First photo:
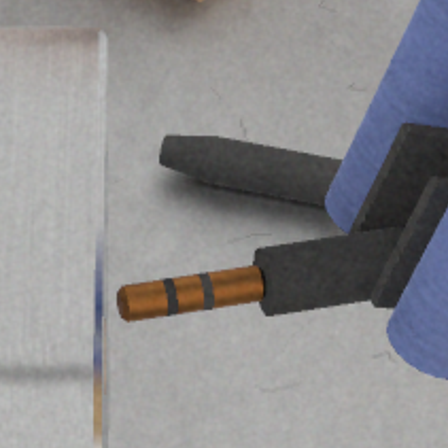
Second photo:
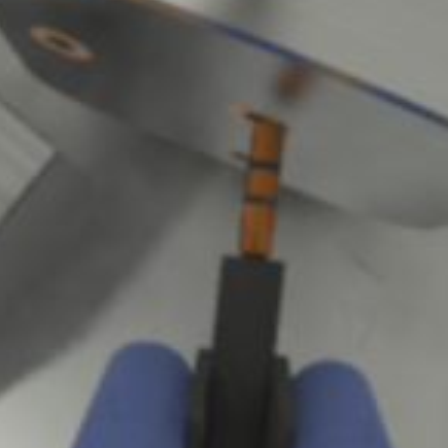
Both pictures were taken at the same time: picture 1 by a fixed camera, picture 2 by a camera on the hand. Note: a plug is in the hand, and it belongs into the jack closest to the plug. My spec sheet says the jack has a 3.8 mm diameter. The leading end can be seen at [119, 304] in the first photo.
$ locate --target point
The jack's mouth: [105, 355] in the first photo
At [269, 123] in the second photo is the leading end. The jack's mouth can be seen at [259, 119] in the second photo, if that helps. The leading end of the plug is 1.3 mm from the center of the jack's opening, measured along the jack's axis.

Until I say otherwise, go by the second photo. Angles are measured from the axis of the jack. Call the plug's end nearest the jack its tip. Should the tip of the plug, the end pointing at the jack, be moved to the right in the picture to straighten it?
Yes
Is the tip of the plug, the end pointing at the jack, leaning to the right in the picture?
No
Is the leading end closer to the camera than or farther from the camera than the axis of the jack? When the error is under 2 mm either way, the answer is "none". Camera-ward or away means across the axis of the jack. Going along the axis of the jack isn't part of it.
closer
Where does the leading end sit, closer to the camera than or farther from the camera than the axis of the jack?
closer
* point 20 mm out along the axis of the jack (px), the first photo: [316, 356]
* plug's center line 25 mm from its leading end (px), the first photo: [373, 265]
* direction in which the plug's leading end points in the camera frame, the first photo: [-0.97, 0.17, -0.18]
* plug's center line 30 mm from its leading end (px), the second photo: [237, 415]
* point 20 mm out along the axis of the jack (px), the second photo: [193, 289]
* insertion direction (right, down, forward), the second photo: [0.34, -0.93, 0.11]
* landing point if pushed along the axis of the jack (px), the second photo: [274, 111]
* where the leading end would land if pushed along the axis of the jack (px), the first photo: [105, 304]
